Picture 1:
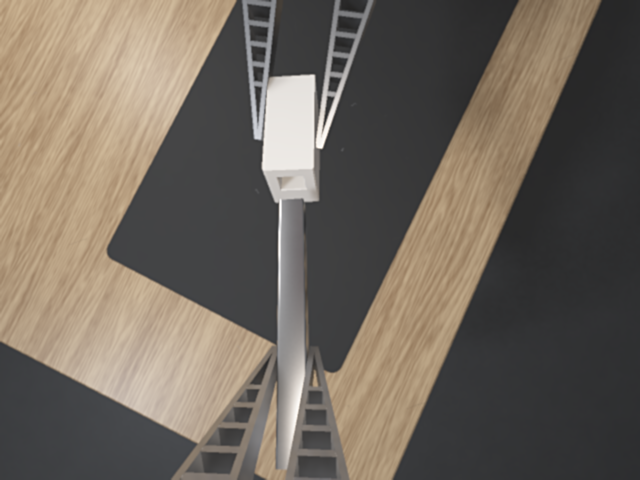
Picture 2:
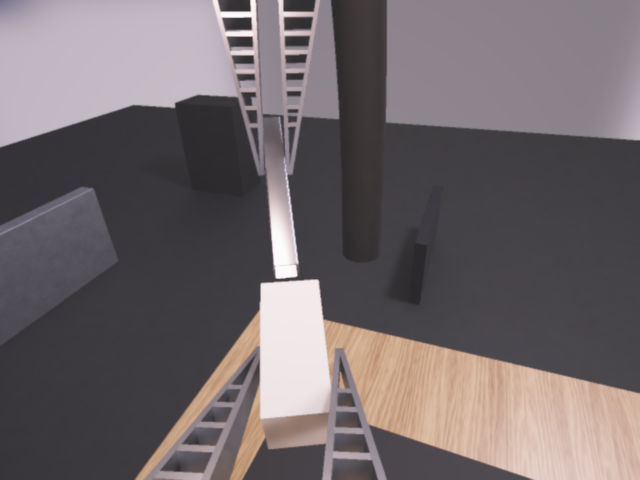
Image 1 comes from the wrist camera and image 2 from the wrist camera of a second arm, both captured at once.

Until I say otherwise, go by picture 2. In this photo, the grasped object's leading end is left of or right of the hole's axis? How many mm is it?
Left, 1.0 mm
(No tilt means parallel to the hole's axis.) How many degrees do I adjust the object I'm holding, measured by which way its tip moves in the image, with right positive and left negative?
-2.4°
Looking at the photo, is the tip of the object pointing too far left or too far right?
It's pointing too far right.
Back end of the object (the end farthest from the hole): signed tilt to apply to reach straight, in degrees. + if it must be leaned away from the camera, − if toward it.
5.0°
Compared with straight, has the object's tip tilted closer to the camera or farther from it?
Farther from the camera.
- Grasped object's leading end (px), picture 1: (292,205)
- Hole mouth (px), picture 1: (292,183)
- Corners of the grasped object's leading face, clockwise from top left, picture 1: (278,199), (303,198), (306,210), (282,212)
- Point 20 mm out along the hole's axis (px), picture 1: (290,225)
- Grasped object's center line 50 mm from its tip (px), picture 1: (293,324)
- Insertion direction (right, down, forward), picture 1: [0.00, -0.93, 0.37]
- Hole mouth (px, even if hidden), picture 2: (290,299)
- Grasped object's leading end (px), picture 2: (286,271)
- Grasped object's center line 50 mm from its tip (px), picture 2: (277,183)
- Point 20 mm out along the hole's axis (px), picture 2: (288,259)
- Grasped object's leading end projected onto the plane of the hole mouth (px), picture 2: (287,295)
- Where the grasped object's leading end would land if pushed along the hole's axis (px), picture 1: (293,180)
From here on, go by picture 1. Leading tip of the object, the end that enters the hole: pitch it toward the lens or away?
Toward the lens
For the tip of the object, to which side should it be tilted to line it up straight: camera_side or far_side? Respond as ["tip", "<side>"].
["tip", "camera_side"]
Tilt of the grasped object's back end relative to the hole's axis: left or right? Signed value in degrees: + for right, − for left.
+1.6
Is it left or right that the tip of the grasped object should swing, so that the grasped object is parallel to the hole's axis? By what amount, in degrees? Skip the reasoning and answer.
Right, 1.6 degrees
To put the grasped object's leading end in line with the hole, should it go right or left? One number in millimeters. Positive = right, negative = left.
-0.6
